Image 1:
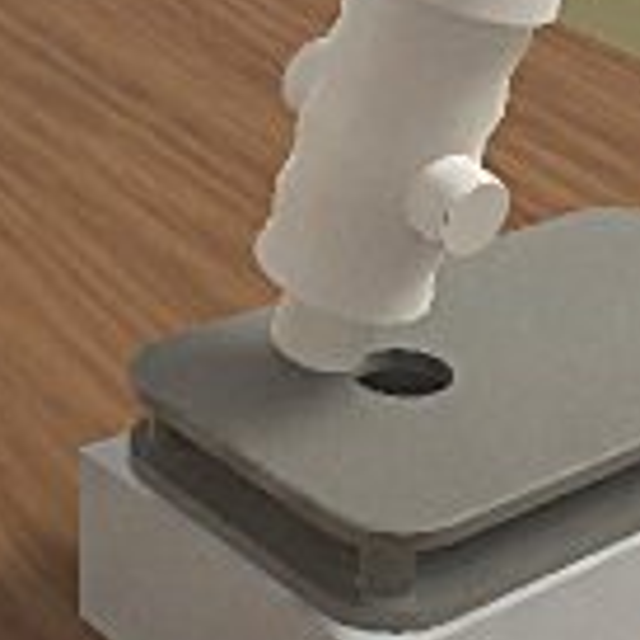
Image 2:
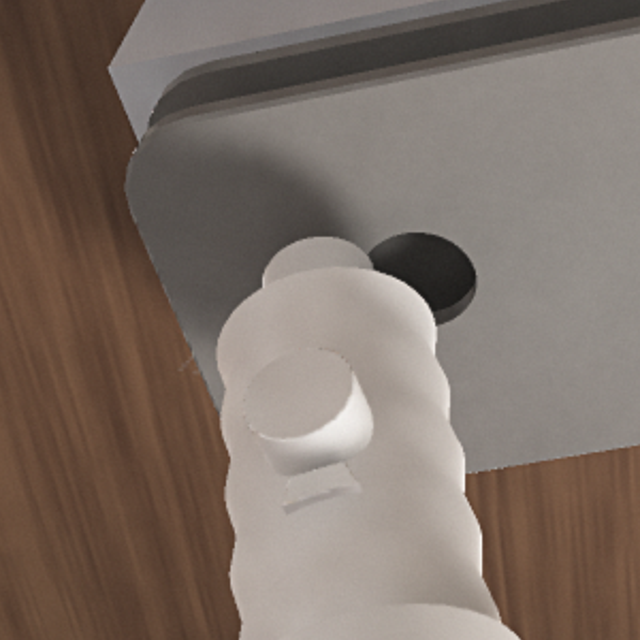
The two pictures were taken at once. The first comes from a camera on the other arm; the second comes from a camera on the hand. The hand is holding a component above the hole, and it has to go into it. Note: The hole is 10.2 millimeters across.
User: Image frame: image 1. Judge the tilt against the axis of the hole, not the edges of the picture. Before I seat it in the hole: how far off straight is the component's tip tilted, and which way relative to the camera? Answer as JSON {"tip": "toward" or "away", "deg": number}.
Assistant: {"tip": "away", "deg": 2}

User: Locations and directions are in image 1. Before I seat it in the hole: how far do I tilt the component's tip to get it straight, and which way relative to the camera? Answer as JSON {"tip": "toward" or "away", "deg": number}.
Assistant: {"tip": "toward", "deg": 2}

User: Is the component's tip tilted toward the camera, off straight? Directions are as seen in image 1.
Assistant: No.

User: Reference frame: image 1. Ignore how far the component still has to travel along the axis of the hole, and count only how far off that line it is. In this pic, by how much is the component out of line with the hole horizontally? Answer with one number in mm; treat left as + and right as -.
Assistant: +8.4 mm

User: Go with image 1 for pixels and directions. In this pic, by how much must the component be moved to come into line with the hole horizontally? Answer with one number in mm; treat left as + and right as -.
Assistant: -8.4 mm

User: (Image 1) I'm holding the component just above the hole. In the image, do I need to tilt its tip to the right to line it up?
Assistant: Yes

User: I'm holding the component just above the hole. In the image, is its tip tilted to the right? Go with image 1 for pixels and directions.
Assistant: No

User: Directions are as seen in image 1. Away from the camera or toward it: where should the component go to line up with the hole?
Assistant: Away from it

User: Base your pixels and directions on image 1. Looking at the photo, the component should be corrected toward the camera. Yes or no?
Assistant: No
